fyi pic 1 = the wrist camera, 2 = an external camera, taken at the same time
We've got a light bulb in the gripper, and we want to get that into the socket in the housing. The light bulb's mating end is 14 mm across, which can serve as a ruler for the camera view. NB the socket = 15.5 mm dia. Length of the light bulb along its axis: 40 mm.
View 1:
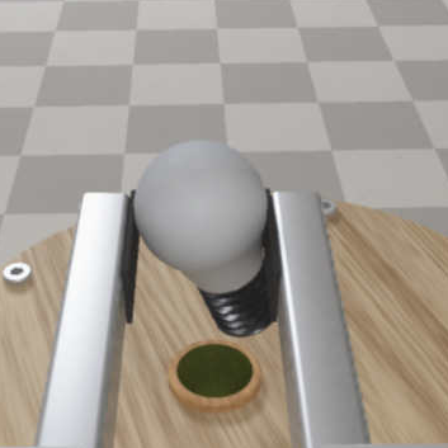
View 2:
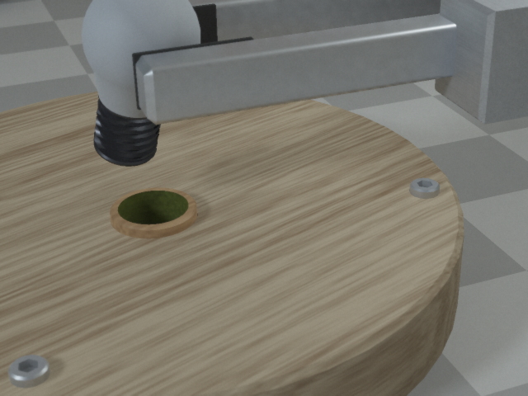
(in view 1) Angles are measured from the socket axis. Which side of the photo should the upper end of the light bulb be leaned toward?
The right.
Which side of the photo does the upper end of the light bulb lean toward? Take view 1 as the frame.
The left.
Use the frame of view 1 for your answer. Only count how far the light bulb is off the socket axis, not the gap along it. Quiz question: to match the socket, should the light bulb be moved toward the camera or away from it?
Toward it
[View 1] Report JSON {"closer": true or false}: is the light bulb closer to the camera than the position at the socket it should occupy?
{"closer": false}
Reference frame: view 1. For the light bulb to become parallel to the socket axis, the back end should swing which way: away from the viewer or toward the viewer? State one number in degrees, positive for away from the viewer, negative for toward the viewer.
9
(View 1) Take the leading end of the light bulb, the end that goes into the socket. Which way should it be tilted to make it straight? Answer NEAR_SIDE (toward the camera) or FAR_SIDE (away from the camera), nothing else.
NEAR_SIDE
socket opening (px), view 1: (214, 370)
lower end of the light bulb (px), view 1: (248, 311)
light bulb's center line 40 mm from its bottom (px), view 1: (178, 160)
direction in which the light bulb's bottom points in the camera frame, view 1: [0.32, 0.65, 0.68]
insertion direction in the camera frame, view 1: [0.01, 0.79, 0.62]
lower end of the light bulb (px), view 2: (124, 146)
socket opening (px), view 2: (153, 206)
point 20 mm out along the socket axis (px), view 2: (146, 123)
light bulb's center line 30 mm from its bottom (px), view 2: (142, 32)
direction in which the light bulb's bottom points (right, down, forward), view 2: [-0.21, 0.71, 0.67]
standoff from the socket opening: 12.4 mm
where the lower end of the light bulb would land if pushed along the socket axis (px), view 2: (129, 196)
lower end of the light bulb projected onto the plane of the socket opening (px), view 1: (246, 356)
